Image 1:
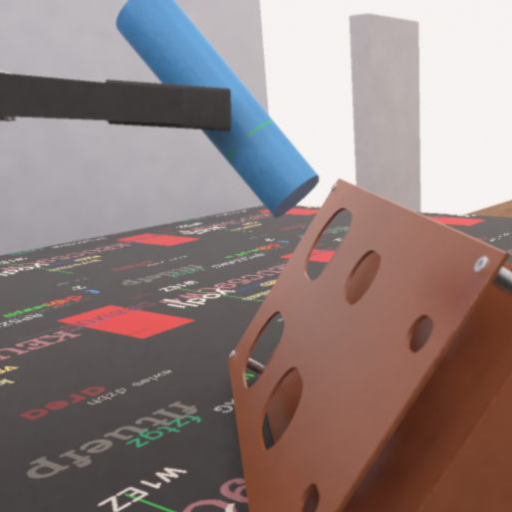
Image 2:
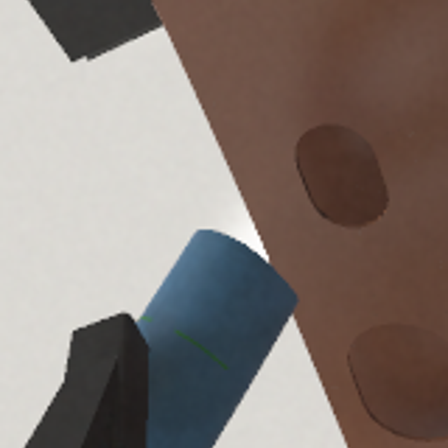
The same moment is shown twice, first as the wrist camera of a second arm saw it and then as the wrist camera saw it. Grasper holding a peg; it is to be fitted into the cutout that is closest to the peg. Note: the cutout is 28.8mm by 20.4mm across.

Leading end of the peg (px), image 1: (296, 197)
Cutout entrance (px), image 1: (361, 277)
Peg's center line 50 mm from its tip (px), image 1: (196, 76)
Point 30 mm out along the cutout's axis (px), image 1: (288, 232)
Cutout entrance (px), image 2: (341, 178)
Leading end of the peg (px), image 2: (246, 269)
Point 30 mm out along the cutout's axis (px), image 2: (302, 255)
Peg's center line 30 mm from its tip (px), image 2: (171, 391)
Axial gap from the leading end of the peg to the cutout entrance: 33.8 mm
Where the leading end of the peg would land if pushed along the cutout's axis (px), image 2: (298, 183)
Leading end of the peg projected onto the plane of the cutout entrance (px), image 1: (378, 249)
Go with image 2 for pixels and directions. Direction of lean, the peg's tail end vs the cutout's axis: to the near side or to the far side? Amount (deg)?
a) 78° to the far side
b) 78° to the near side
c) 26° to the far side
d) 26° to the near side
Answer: c
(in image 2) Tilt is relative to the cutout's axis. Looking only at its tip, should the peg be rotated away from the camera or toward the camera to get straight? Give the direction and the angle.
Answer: Away from the camera, 26°
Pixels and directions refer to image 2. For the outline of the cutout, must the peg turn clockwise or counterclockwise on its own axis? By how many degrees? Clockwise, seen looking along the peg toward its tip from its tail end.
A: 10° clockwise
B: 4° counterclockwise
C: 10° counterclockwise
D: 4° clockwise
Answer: D
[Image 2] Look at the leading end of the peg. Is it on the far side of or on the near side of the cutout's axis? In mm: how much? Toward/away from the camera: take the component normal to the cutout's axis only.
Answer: Far side, 7.8 mm
